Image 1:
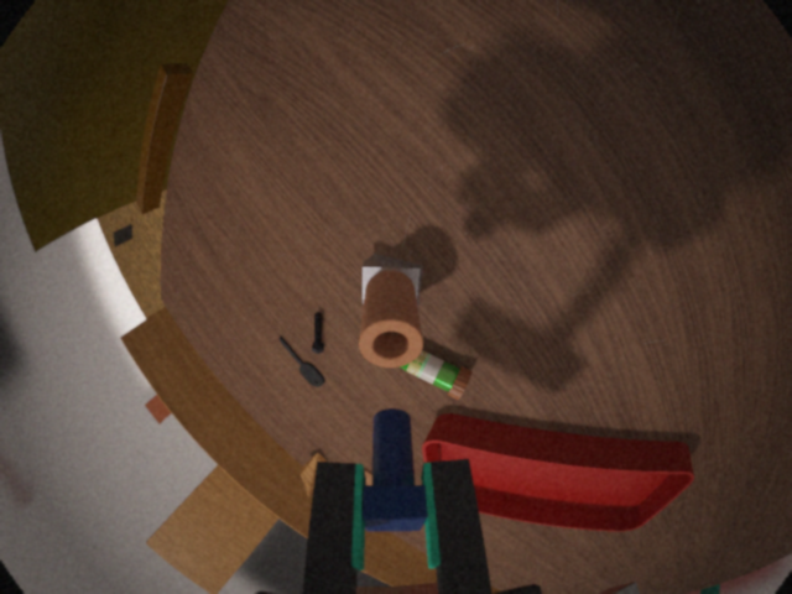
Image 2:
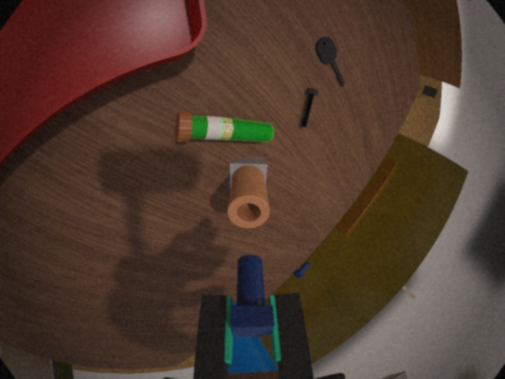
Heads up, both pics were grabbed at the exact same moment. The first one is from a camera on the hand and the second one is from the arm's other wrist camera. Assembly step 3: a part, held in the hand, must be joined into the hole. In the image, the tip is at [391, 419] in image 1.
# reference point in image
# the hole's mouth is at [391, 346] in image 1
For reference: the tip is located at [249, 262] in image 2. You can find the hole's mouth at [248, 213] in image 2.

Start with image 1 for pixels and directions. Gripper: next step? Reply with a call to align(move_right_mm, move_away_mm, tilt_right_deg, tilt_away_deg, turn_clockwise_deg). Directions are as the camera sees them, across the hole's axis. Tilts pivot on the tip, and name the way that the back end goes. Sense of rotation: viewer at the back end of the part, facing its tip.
align(0.2, 0.7, 0, 0, 0)
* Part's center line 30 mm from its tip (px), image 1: [394, 506]
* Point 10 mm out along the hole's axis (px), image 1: [391, 363]
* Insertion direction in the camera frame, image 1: [-0.03, -0.56, 0.83]
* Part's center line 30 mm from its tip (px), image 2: [251, 320]
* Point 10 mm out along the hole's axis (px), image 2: [248, 224]
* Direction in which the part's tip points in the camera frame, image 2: [-0.04, -0.56, 0.83]
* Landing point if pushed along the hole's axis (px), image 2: [249, 214]
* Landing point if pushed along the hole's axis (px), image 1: [390, 344]
